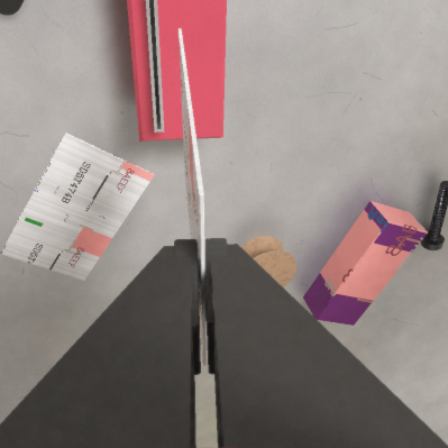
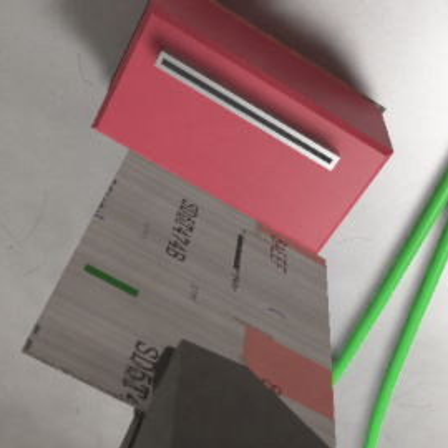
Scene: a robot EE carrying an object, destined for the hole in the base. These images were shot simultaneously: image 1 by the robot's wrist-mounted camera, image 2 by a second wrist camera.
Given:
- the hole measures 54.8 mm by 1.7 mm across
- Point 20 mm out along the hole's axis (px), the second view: [247, 138]
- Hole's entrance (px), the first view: [155, 66]
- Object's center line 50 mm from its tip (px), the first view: [192, 198]
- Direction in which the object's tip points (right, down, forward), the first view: [-0.07, -0.69, 0.72]
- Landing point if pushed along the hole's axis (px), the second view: [237, 140]

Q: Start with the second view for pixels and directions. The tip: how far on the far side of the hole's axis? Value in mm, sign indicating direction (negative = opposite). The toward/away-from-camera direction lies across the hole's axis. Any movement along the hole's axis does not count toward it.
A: 8

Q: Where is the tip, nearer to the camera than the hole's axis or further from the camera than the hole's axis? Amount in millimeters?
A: Further, 8 mm
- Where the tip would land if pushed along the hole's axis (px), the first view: [175, 63]

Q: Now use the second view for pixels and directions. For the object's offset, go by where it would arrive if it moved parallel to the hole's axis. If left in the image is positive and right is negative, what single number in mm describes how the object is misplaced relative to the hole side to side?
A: +3 mm

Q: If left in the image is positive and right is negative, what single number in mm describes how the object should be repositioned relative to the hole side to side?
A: -3 mm
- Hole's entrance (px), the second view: [249, 112]

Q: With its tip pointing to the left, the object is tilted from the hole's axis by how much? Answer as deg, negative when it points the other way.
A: -2
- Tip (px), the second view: [229, 207]
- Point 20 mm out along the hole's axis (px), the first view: [157, 86]

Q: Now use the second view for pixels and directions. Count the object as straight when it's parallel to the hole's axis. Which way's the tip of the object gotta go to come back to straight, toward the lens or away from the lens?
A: Toward

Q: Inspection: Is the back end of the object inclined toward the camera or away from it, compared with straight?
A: The back end is inclined 2° toward the camera.

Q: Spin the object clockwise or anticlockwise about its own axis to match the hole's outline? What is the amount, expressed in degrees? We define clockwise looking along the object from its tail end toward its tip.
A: Clockwise, 1 degree
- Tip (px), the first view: [183, 110]
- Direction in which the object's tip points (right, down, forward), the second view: [0.12, -0.59, 0.80]

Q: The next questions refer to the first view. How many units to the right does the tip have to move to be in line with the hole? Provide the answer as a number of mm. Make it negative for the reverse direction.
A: -8

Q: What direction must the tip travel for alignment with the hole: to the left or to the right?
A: Left

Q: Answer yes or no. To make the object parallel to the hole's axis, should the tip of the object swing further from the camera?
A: Yes

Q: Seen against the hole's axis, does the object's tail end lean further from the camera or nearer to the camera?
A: Further
